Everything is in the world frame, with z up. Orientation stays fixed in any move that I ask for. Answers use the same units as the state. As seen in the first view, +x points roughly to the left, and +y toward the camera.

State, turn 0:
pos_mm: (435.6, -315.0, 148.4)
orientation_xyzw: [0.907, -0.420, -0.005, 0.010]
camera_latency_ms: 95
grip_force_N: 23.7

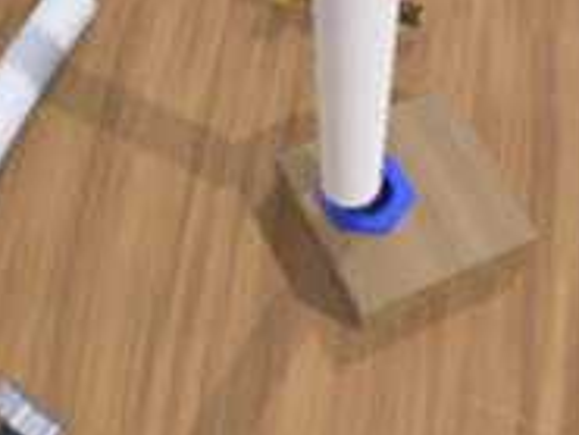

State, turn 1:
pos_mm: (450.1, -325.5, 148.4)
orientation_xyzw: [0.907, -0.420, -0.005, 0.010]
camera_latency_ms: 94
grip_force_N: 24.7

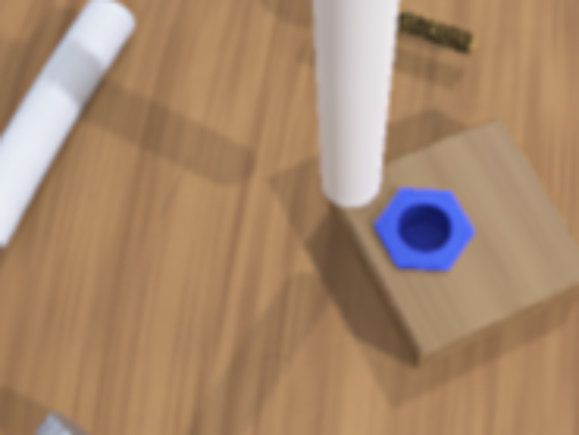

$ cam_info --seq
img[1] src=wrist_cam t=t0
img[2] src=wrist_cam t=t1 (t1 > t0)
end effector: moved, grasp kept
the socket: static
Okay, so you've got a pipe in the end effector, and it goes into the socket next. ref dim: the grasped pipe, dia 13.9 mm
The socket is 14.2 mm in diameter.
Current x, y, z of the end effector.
(450.1, -325.5, 148.4)
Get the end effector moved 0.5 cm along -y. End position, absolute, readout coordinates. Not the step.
(450.1, -330.5, 148.4)
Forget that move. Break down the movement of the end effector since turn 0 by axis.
(14.5, -10.5, 0.0)
